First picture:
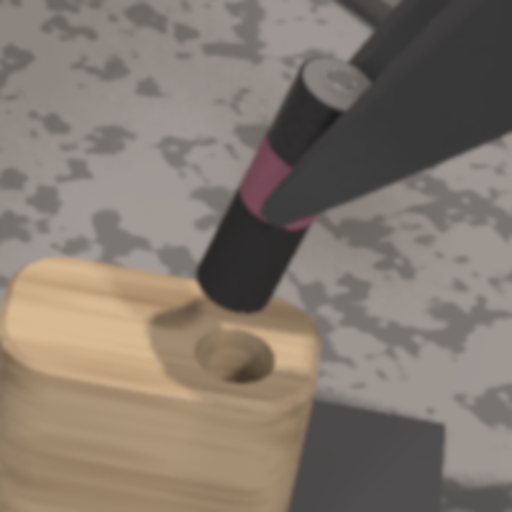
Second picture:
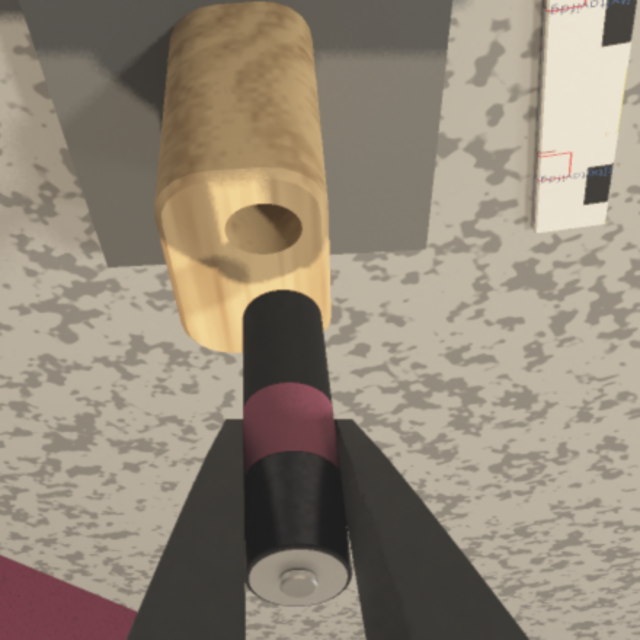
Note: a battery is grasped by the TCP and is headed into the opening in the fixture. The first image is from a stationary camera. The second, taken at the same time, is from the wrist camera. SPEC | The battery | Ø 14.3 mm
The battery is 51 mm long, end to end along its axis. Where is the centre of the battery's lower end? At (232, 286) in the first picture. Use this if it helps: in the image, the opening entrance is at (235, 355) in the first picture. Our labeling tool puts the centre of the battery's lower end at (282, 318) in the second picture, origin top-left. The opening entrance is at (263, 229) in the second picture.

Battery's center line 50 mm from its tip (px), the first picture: (339, 84)
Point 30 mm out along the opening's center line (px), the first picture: (260, 231)
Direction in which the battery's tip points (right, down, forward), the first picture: [-0.27, 0.71, 0.65]
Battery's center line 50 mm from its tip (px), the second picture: (298, 578)
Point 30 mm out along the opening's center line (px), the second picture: (266, 364)
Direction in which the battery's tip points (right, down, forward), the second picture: [0.00, -0.56, 0.83]
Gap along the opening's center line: 19 mm
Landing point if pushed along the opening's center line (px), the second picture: (278, 239)
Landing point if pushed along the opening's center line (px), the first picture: (217, 362)

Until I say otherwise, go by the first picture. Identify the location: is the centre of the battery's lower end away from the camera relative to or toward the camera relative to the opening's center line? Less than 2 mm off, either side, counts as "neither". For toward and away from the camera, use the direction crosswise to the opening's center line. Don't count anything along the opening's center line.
Toward

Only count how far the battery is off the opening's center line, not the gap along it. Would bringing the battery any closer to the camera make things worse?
Yes

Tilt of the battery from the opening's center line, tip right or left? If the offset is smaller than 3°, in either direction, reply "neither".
Left

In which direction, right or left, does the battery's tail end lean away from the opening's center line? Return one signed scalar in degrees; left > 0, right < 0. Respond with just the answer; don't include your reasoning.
-13

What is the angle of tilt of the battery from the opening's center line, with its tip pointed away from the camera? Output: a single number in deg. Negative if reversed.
1

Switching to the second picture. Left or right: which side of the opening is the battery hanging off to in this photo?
right

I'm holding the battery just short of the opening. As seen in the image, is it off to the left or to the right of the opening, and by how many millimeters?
To the right, 3 mm

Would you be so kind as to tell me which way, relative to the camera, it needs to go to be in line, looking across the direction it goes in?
Toward the camera

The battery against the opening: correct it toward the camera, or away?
toward the camera
